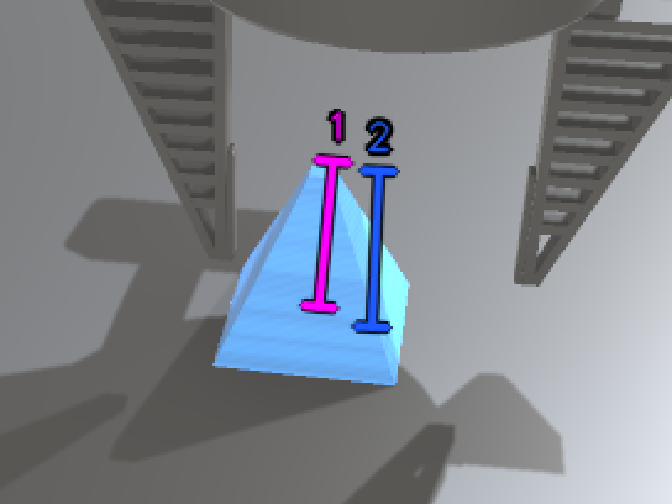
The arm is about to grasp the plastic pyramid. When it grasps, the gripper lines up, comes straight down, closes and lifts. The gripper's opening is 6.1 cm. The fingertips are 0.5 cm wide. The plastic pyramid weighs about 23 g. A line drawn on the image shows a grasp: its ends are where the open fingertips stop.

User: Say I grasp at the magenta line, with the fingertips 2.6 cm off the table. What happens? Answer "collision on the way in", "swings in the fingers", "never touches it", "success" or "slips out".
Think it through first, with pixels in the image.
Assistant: Open fingertips: (319, 306) and (333, 161)
Way in: clear.
The fingers overlap it by 1.4 cm from their tips.
Width at the pads: 1.6 cm
Once gripped, the pads press on it about 25° from head-on.
Weight: about 23 g
Center of mass: (316, 282), 0.2 cm horizontally from the middle of where it's gripped
The pads can hold that.
Answer: success
